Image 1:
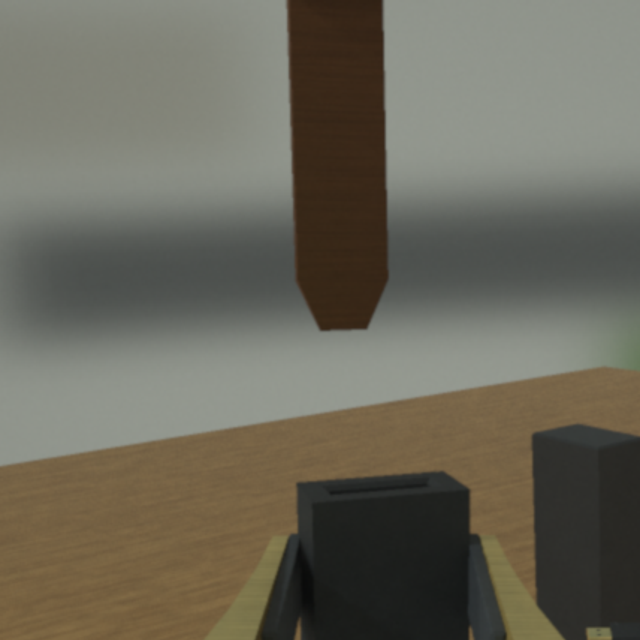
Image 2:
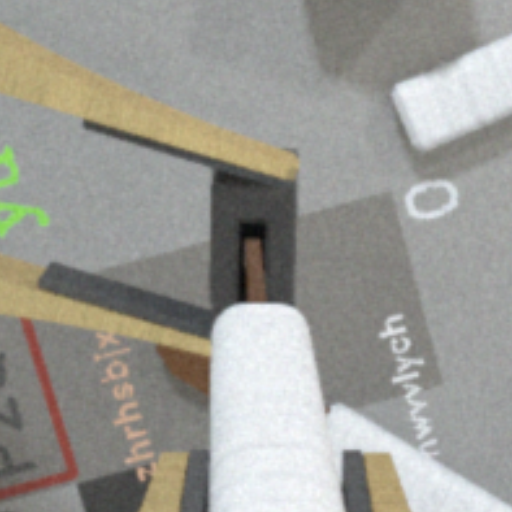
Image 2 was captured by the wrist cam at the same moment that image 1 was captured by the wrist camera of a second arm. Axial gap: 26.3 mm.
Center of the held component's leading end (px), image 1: [343, 330]
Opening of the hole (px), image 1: [381, 485]
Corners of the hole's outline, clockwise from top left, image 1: [327, 486], [427, 478], [435, 485], [333, 493]
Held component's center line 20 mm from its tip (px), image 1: [340, 204]
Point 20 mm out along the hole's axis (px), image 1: [380, 367]
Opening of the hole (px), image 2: [251, 272]
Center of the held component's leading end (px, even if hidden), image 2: [251, 275]
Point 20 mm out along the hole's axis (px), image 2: [249, 302]
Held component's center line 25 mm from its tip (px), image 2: [255, 318]
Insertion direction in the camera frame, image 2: [-0.01, -0.22, 0.98]
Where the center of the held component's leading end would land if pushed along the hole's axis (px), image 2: [253, 238]
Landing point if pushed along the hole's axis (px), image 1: [346, 488]
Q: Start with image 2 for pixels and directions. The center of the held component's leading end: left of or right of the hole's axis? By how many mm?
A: Right, 0.4 mm
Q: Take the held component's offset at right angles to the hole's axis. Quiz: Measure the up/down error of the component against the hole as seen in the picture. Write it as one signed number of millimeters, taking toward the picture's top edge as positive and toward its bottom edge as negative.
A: +6.0 mm
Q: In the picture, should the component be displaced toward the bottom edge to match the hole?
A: Yes
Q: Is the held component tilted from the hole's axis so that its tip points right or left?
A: Left
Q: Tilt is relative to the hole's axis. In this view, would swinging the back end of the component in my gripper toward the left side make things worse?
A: No
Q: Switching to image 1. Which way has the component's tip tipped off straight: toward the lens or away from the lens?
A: Toward the lens, by 2°.
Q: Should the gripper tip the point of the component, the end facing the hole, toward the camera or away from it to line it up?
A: Away from it
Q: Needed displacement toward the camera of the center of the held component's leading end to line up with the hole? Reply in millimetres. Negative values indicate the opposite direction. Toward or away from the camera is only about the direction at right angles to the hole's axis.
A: -1.2
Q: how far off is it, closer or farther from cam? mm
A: closer, 1.2 mm
